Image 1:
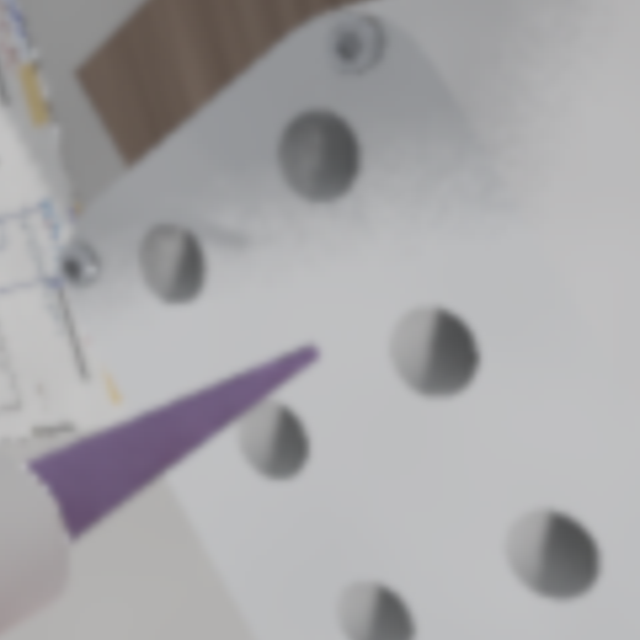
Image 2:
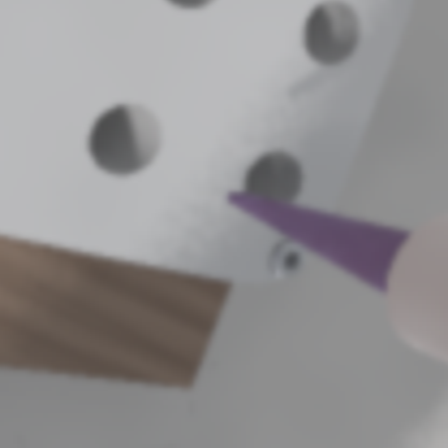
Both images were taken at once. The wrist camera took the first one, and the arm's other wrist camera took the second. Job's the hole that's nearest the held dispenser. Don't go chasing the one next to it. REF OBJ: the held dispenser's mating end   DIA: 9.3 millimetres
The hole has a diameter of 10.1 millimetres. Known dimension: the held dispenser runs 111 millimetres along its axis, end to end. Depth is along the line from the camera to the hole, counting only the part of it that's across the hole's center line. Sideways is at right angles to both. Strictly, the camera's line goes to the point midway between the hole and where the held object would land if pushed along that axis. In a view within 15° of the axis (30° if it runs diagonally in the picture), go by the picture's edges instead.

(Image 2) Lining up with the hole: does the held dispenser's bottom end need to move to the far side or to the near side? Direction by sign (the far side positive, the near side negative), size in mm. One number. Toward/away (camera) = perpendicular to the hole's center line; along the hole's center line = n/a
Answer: -6

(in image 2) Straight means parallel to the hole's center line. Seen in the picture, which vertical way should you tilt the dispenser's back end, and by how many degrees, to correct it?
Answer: Down, 3°

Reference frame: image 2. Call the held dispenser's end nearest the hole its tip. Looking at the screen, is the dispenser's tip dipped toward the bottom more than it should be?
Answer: Yes

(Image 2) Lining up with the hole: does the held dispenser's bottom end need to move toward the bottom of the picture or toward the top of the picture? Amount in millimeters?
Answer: Up, 1 mm

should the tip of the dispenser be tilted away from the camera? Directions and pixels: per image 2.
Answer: no

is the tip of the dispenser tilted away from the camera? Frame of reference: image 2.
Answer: yes
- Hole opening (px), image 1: (433, 352)
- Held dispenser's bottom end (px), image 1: (312, 352)
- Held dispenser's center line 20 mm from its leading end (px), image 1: (178, 428)
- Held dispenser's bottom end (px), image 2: (233, 197)
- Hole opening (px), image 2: (126, 139)
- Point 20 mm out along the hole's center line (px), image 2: (211, 181)
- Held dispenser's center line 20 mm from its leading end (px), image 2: (323, 233)
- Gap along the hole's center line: 18 mm
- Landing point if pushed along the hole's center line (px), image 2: (157, 160)
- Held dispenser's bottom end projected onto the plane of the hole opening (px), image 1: (418, 302)
